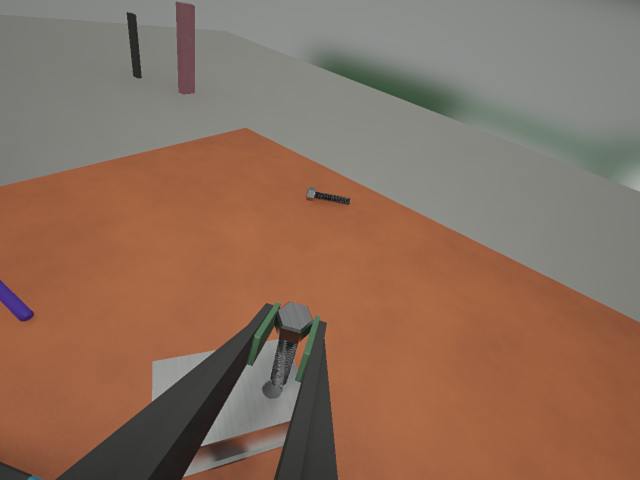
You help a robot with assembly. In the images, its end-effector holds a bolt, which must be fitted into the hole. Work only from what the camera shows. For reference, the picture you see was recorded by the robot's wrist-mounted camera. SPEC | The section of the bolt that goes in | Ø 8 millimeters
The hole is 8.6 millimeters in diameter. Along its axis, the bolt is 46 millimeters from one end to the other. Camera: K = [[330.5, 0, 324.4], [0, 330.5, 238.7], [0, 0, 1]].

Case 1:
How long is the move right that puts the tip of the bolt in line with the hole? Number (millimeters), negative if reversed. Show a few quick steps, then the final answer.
Tip at (278, 378), hole at (272, 388)
Gap along the axis ≈ 6.2 mm
Pushed straight in, it lands at (276, 386)
Its miss has a component of 3.7 px right
Scale that way ≈ 2.2 px/mm
Offset = 3.7 / 2.2 = 1.7 mm
Final answer: -1.7
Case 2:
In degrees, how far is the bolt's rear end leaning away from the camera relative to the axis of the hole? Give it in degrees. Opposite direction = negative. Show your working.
If it were straight, the bolt would be seen about 30° from end-on
It's seen about 28° from end-on
Its rear end leans 30 - 28 = 2° towards the camera, so its tip points away from the camera
Final answer: -2
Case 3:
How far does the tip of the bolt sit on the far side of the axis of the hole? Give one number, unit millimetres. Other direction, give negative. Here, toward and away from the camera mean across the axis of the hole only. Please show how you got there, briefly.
Tip at (278, 378), hole at (272, 388)
Gap along the axis ≈ 6.2 mm
Pushed straight in, it lands at (276, 386)
Its miss has a component of 3.8 px away from the camera
Scale that way ≈ 2.14 px/mm
Offset = 3.8 / 2.14 = 1.8 mm
Final answer: 1.8
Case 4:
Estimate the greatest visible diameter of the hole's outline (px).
19 px
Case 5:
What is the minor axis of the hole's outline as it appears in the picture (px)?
18 px
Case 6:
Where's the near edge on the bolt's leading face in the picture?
(276, 387)
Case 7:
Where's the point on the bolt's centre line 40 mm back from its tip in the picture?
(292, 325)
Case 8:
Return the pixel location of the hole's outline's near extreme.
(269, 397)
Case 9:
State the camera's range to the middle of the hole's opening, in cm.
16.6 cm
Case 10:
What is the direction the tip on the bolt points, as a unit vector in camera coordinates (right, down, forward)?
[-0.21, 0.76, 0.62]
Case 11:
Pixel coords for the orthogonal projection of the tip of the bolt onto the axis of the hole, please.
(274, 381)
